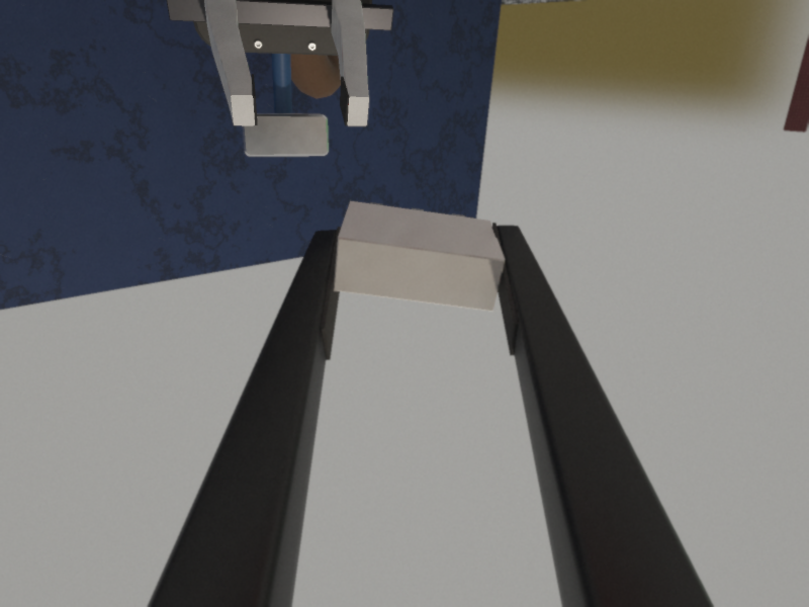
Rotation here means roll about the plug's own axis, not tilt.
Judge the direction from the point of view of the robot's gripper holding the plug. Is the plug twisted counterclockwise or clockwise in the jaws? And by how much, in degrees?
clockwise, 10 degrees
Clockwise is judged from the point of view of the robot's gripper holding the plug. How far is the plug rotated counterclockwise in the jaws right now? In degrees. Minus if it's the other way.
-10
